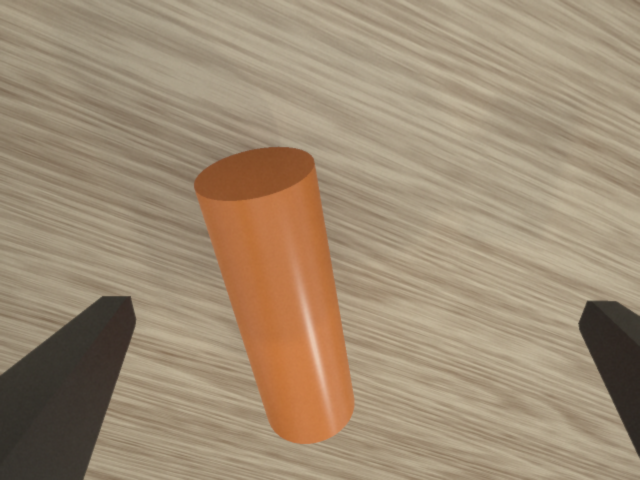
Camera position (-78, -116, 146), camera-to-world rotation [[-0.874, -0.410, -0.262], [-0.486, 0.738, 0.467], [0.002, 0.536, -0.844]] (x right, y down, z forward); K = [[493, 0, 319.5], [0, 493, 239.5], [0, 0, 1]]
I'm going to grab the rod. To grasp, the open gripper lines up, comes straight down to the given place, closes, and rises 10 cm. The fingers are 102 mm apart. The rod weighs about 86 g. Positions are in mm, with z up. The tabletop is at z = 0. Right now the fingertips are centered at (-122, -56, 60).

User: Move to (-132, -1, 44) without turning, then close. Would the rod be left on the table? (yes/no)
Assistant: yes

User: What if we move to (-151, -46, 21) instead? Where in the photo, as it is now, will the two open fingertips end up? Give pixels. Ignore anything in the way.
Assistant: (253, 282) and (572, 285)

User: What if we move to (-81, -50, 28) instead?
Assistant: (14, 185) and (399, 190)

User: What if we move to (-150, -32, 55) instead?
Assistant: (214, 392) and (584, 395)
